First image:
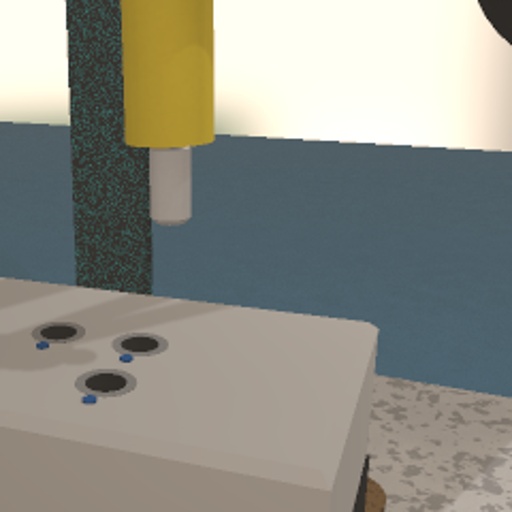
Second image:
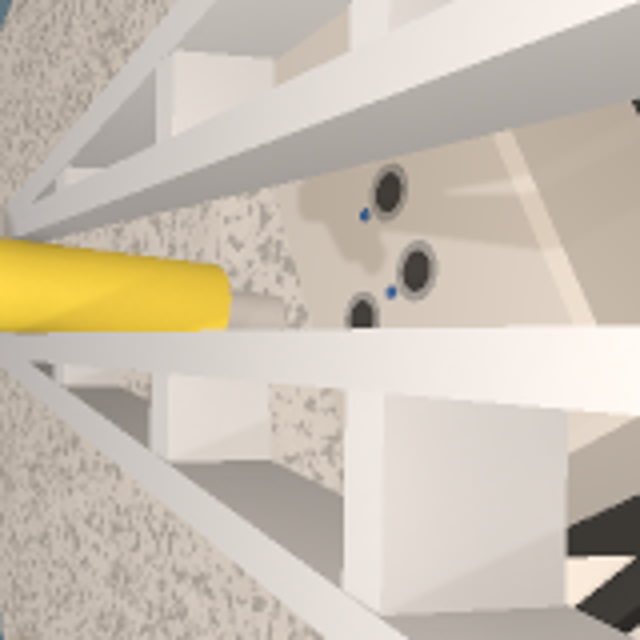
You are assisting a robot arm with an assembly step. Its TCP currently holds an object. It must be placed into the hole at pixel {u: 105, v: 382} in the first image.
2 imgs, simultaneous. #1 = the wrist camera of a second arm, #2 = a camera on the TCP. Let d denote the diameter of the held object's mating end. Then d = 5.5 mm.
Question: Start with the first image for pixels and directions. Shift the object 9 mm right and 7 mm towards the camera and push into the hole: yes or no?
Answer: No. That move goes the wrong way. Tilt the object's rear end 3° towards the camera, pivoting on its tip. Move the object 9 mm left and 7 mm towards the camera. Then slide it straight in.
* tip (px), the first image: [170, 222]
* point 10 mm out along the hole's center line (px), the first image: [104, 315]
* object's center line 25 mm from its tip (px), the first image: [167, 31]
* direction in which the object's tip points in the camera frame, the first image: [0.05, 0.95, 0.29]
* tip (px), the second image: [280, 316]
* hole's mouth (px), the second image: [362, 319]
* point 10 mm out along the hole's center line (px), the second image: [303, 316]
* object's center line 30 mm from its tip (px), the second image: [74, 292]
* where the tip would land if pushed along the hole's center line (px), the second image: [412, 322]
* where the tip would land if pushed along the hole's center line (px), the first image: [170, 360]
